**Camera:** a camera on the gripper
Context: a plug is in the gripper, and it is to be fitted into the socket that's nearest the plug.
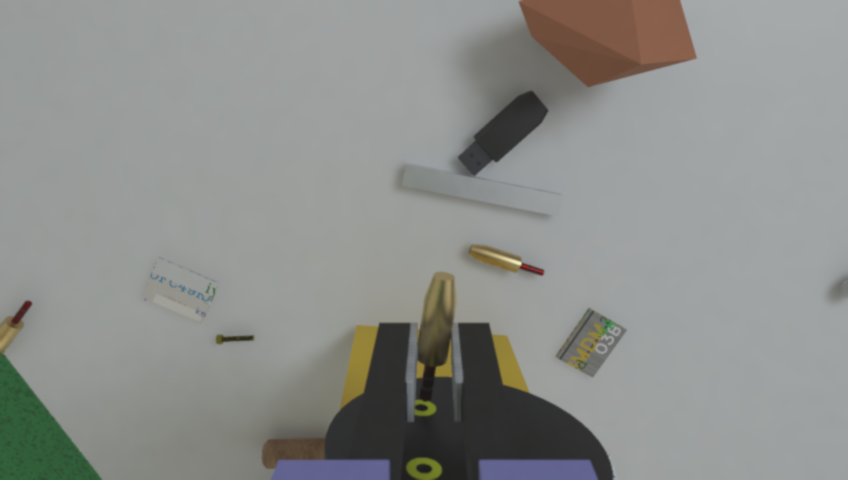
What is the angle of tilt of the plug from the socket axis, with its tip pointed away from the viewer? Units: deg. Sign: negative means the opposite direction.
5

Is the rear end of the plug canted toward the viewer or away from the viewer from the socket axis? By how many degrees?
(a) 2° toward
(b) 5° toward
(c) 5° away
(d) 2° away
b

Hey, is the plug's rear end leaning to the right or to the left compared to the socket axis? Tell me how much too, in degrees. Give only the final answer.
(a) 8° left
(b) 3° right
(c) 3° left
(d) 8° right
b

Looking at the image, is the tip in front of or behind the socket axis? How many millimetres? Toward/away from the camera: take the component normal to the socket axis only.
0.8 mm behind

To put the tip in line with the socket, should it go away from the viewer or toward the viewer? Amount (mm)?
0.8 mm toward

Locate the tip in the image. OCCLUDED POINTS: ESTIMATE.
(425, 399)

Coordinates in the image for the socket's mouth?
(421, 407)

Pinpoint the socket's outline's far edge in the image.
(421, 404)

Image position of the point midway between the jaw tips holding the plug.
(434, 339)

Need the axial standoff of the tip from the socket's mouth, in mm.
2.4

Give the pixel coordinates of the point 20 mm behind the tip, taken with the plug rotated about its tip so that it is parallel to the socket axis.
(431, 336)

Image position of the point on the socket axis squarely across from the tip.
(422, 400)

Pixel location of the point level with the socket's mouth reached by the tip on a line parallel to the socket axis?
(424, 406)

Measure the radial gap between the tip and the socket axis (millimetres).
1.2
